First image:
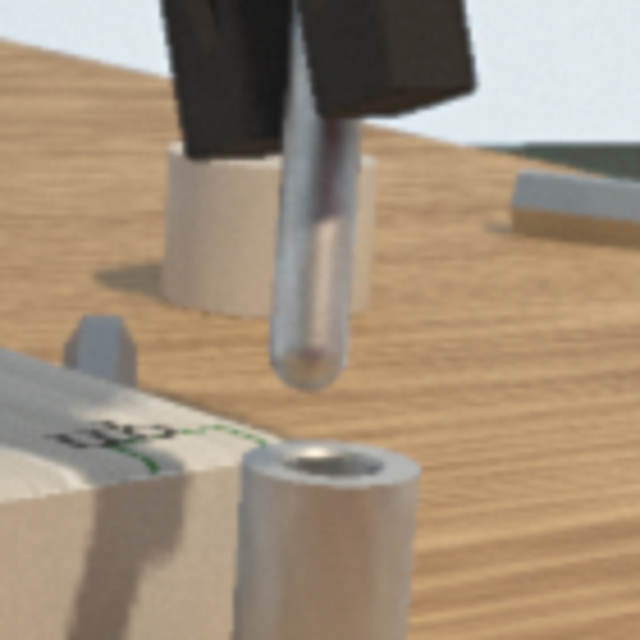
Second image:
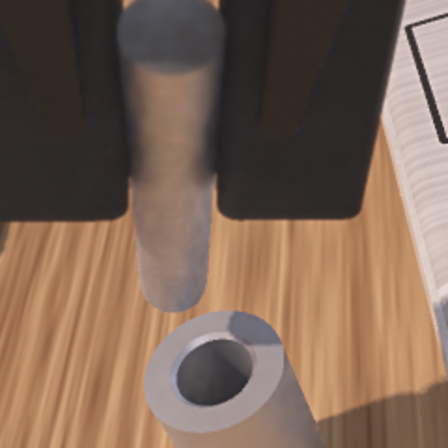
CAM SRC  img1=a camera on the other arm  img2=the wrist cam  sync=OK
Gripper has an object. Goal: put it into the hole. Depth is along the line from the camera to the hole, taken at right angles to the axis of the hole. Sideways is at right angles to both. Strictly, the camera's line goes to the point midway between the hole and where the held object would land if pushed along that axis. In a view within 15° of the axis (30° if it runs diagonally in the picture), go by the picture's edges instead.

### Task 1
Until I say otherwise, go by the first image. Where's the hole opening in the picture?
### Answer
[331, 462]
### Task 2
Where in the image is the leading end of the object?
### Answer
[305, 390]
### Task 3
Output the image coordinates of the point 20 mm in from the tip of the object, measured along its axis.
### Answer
[322, 142]
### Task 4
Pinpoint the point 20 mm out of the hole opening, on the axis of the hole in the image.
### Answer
[347, 212]
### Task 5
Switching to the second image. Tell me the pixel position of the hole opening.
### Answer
[212, 368]
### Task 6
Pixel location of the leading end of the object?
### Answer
[173, 293]
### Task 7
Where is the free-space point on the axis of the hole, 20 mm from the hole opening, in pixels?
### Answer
[135, 228]
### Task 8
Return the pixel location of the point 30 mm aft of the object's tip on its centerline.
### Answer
[171, 100]
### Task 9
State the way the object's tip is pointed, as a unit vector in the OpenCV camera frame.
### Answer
[-0.01, 0.38, 0.92]
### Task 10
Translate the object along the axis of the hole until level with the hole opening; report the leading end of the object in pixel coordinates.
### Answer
[196, 334]
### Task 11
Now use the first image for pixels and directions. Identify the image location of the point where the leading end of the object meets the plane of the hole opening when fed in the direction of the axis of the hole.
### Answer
[300, 474]
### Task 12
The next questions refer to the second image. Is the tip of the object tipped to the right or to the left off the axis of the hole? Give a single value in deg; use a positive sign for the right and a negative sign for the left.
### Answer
-11.0
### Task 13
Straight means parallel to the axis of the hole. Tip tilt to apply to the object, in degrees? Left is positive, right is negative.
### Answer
-11.0°
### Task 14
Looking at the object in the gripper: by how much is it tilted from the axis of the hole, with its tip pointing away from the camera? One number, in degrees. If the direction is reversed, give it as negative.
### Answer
23.7
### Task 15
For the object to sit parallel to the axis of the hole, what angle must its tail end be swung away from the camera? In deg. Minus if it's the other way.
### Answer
23.7
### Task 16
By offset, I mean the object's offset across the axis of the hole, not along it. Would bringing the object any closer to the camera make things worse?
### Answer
No
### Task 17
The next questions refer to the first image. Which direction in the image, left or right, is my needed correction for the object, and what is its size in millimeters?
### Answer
Right, 2 mm
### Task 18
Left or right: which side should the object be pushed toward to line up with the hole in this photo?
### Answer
right
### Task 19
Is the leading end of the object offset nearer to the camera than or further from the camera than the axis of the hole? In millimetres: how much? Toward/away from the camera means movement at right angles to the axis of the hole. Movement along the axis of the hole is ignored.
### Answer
Nearer, 4 mm
